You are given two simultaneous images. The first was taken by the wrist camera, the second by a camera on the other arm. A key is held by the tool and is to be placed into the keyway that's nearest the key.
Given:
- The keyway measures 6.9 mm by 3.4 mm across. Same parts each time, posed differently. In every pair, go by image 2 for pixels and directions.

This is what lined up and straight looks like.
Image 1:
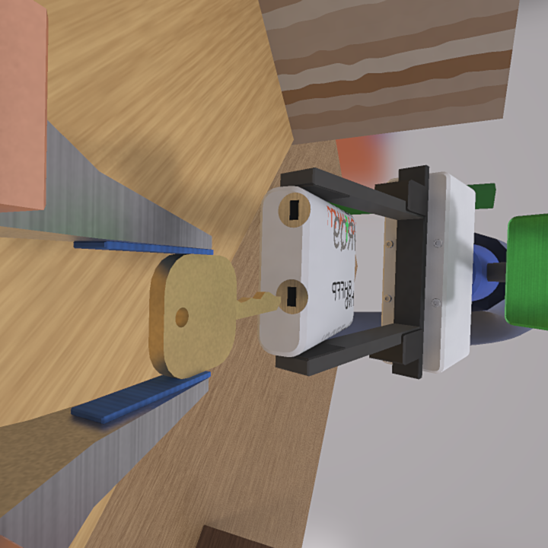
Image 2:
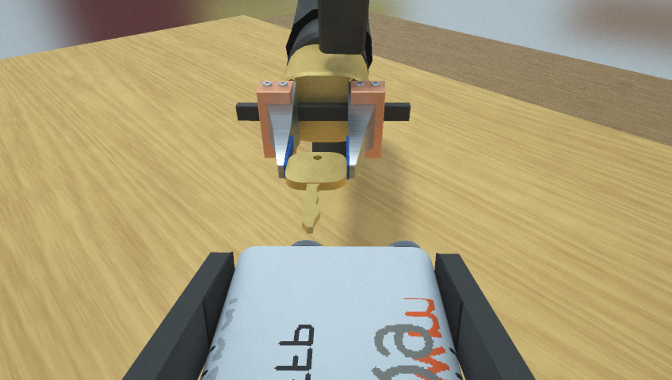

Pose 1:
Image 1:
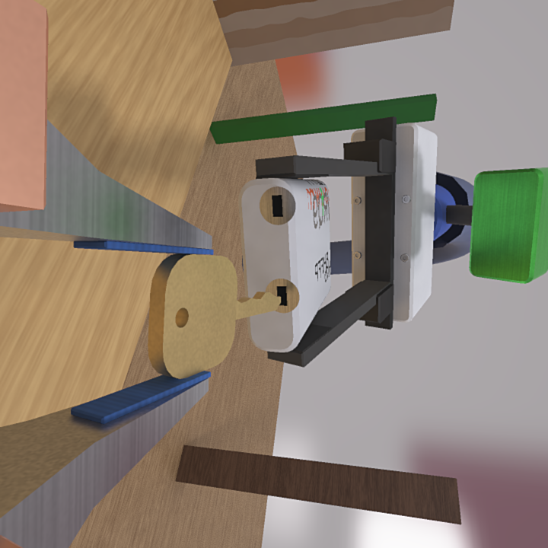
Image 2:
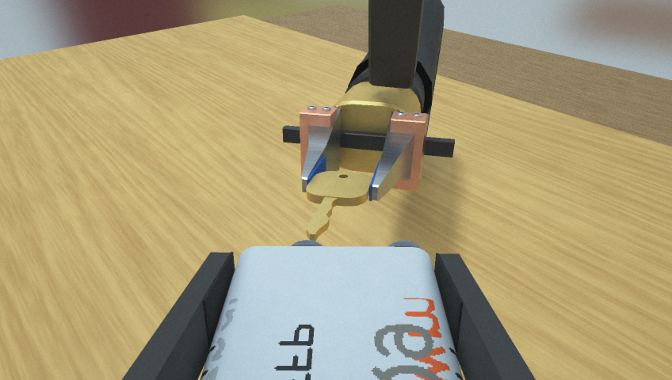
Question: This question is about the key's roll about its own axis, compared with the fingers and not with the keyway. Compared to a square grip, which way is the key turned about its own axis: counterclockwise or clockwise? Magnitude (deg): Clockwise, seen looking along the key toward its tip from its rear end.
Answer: 2° clockwise
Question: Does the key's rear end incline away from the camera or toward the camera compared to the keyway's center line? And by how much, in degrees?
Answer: 7° away
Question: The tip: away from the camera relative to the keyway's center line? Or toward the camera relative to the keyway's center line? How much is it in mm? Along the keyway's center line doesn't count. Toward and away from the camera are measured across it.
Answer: 1 mm toward
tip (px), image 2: (312, 237)
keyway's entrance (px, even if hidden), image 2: (307, 254)
